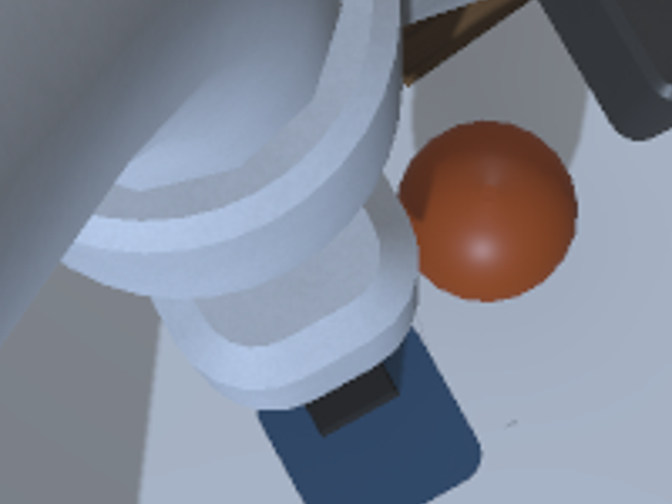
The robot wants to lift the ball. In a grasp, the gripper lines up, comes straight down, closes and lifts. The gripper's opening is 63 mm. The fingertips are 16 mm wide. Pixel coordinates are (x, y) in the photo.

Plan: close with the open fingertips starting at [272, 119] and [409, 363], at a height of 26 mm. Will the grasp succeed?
No
